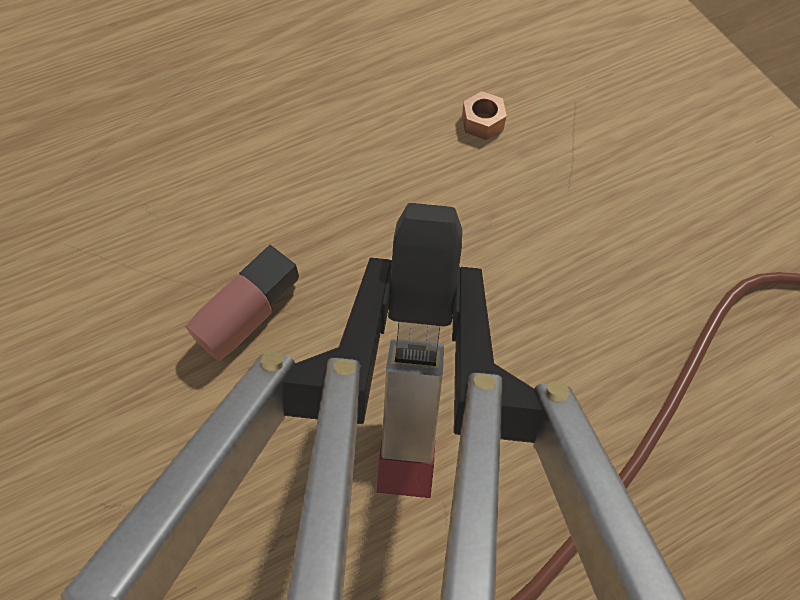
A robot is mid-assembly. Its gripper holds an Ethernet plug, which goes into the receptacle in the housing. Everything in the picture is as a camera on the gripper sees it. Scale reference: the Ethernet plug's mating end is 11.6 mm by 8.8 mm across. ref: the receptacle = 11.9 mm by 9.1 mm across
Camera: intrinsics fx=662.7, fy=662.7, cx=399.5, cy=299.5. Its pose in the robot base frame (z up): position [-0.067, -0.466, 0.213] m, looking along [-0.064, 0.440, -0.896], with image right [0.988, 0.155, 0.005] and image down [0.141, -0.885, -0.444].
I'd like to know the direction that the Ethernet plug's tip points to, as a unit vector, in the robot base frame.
[0.02, -0.51, -0.86]

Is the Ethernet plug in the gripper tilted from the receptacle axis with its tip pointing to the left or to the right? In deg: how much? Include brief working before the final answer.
Tip at (416, 354)
30 mm back along its center line: (425, 264)
If it were straight, that would be at (424, 264)
The difference has a component of 1.4 px to the right
At about 3.77 px/mm, that's 1.4 / 3.77 = 0.4 mm
Its rear end leans asin(0.4 / 30) = 1° that way, so its tip points to the left
So: 1° left

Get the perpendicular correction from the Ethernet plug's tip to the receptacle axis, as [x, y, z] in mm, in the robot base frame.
[0.0, -0.8, 0.5]

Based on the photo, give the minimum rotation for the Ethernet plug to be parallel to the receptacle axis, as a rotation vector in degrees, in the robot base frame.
[0, -1, 0]
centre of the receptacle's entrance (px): (415, 356)
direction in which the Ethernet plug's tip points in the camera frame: [-0.07, 0.83, 0.55]

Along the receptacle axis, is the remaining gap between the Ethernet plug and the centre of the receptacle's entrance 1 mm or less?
yes
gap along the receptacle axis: 0.2 mm
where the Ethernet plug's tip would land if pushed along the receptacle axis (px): (416, 354)
